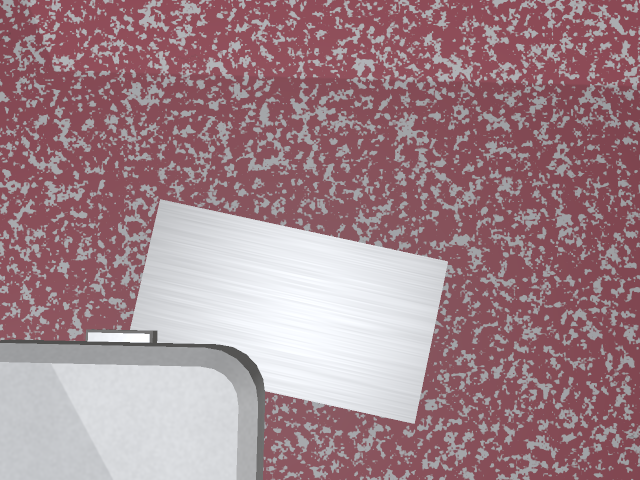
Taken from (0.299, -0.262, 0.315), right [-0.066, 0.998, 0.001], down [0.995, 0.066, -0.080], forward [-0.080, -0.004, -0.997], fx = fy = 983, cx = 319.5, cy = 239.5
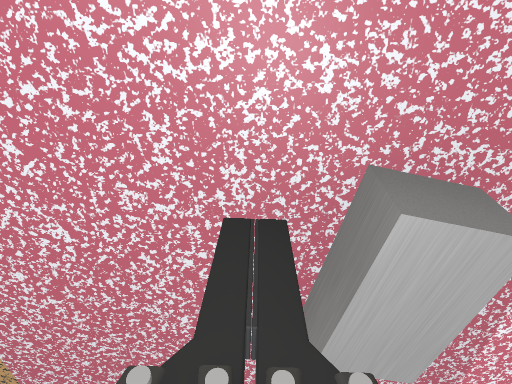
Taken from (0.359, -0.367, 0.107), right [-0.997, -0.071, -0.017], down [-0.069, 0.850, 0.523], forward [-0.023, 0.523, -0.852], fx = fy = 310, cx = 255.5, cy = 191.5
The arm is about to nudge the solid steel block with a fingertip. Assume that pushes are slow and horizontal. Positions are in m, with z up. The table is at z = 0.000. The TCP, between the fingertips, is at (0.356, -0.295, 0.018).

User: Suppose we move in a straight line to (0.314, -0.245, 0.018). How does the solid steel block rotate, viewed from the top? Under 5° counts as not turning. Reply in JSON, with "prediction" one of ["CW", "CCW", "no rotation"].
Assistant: {"prediction": "CCW"}
